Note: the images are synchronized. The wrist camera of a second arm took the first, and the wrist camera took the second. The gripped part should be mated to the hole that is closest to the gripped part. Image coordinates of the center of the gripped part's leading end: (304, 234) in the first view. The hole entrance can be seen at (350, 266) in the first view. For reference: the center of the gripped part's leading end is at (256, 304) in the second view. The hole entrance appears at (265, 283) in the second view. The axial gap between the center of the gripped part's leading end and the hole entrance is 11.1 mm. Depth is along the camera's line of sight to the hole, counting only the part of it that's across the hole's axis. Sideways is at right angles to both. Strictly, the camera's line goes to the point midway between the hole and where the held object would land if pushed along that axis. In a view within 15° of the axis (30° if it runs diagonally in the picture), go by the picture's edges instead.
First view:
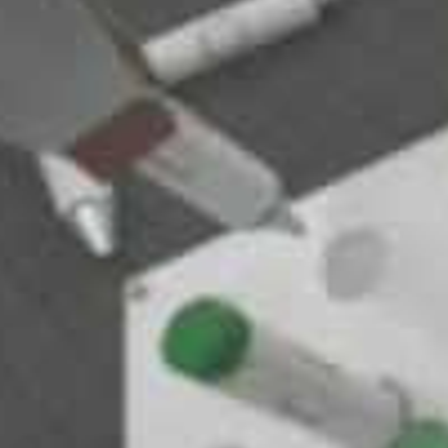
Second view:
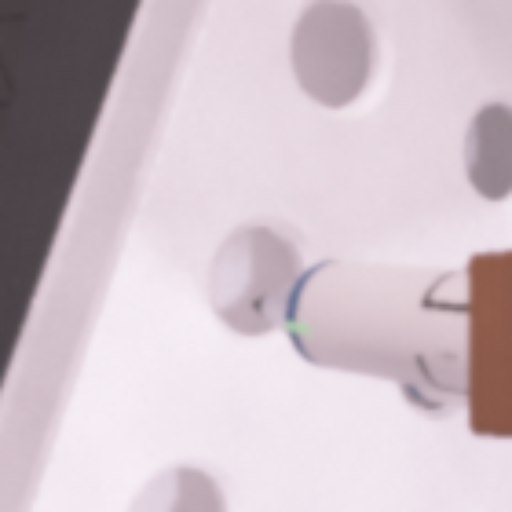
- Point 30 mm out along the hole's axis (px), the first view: (281, 220)
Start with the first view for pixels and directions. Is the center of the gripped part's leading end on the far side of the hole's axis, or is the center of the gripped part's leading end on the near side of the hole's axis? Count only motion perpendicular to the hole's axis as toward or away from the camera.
Far side
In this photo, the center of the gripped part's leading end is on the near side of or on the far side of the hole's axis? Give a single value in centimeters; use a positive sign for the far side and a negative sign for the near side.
0.9
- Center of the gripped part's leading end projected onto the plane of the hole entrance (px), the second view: (220, 299)
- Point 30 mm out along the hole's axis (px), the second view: (375, 295)
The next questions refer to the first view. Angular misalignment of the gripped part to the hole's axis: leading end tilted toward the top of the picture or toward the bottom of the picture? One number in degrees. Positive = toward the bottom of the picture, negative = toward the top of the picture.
0
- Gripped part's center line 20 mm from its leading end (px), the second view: (331, 314)
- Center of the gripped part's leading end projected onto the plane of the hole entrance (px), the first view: (328, 250)
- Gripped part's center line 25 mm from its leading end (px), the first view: (243, 193)
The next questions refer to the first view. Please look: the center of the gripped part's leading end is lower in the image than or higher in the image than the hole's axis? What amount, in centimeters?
0.0 cm
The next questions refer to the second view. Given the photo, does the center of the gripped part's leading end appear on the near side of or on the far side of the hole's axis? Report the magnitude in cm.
Near side, 0.9 cm
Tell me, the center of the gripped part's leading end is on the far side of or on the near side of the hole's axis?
Near side
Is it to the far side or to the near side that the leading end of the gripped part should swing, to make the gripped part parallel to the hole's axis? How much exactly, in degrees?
0°
